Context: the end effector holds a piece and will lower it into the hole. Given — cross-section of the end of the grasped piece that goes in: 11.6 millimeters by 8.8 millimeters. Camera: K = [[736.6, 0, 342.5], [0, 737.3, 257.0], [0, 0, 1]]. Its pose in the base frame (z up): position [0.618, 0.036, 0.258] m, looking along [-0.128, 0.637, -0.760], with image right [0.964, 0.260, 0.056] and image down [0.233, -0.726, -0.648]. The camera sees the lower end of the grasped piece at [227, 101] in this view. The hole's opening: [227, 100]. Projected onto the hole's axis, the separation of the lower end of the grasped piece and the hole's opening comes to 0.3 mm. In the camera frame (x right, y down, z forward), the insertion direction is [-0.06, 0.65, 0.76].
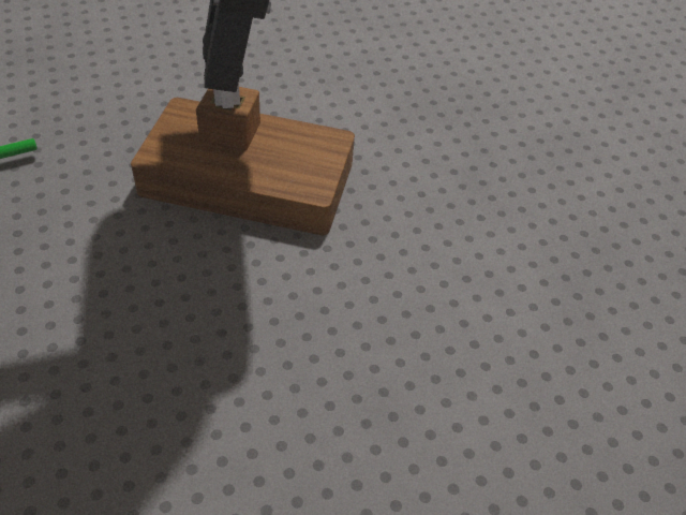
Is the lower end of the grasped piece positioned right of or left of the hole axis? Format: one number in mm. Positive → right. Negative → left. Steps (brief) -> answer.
Tip at [227, 101], hole at [227, 100]
Gap along the axis ≈ 0.3 mm
Pushed straight in, it lands at [227, 101]
Its miss has a component of 0.4 px left
Scale that way ≈ 2.14 px/mm
Offset = 0.4 / 2.14 = 0.2 mm
Answer: -0.2
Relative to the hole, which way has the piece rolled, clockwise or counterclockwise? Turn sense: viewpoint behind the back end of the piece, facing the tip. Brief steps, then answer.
Across its tip, its midline runs from [215, 102] to [240, 100]
Matched to the hole, that would run from [215, 99] to [239, 103]
So it's rolled about 22° counterclockwise
Answer: Counterclockwise
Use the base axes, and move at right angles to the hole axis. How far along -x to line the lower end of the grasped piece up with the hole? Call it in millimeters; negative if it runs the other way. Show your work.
Move right ≈ 0.2 mm, along [0.92, 0.40, 0.00]
Move farther from the camera ≈ 1.4 mm, along [-0.40, 0.92, 0.00]
x: 0.2 × 0.92 + 1.4 × -0.4 = -0.4 mm
Answer: 0.4
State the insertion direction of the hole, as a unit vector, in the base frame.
[0.00, 0.00, -1.00]
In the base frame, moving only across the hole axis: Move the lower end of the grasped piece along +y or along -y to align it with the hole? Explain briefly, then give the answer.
Move right ≈ 0.2 mm, along [0.92, 0.40, 0.00]
Move farther from the camera ≈ 1.4 mm, along [-0.40, 0.92, 0.00]
y: 0.2 × 0.4 + 1.4 × 0.92 = 1.4 mm
Answer: +y
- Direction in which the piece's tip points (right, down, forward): [-0.04, 0.67, 0.74]
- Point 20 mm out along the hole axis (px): [225, 64]
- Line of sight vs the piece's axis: 54°
